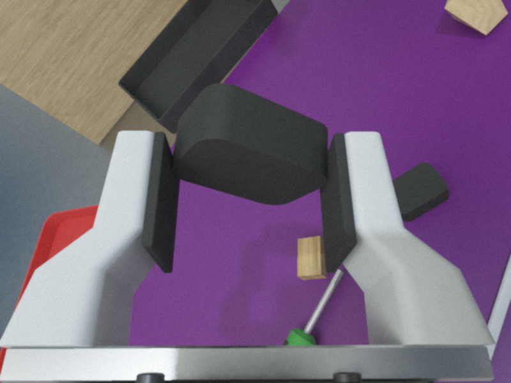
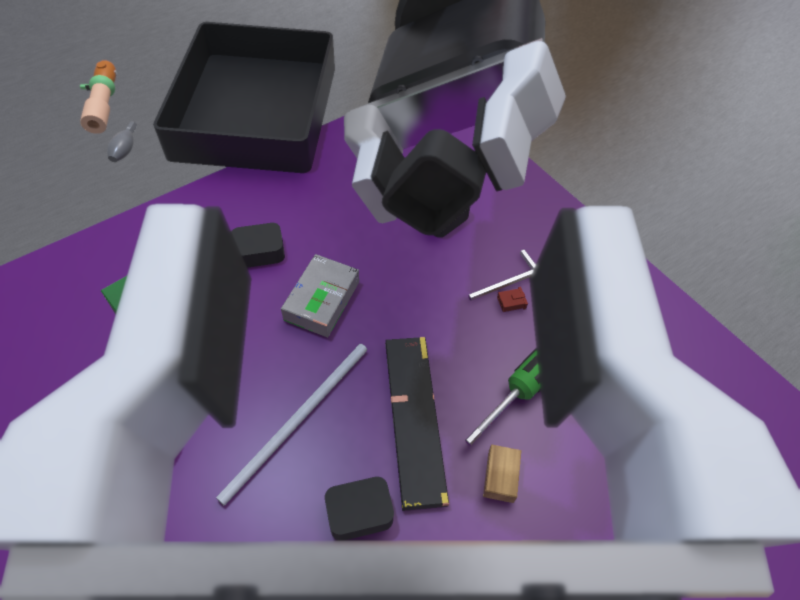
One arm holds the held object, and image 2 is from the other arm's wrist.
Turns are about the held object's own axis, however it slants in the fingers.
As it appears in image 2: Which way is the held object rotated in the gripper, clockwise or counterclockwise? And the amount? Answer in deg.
counterclockwise, 30 deg
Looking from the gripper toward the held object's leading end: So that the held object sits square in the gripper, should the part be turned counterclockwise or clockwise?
counterclockwise
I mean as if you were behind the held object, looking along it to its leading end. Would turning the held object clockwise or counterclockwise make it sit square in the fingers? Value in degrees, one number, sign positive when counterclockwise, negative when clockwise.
+30
